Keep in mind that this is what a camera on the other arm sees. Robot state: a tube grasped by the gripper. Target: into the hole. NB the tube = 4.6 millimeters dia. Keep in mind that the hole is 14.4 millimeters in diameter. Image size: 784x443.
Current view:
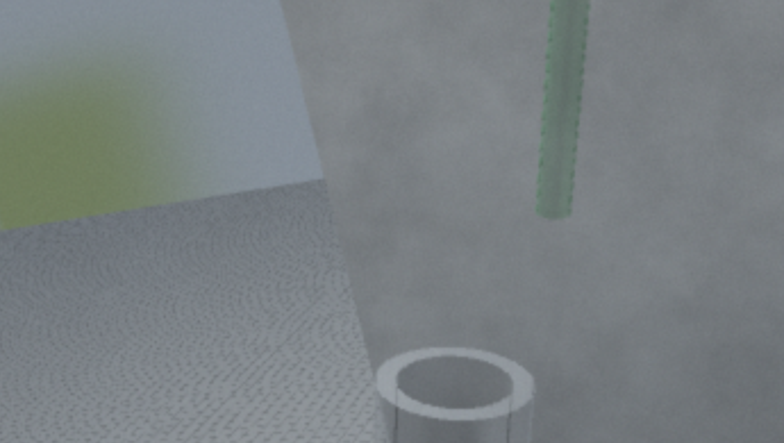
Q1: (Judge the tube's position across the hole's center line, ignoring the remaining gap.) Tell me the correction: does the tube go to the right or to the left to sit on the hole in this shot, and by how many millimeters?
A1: To the left, 10.7 millimeters
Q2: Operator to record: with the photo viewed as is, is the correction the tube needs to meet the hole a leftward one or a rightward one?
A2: Leftward
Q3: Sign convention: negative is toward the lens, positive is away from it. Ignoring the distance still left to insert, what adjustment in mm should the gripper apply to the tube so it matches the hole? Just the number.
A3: -18.8
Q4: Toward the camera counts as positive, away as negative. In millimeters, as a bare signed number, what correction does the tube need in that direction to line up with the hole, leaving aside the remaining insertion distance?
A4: 18.8
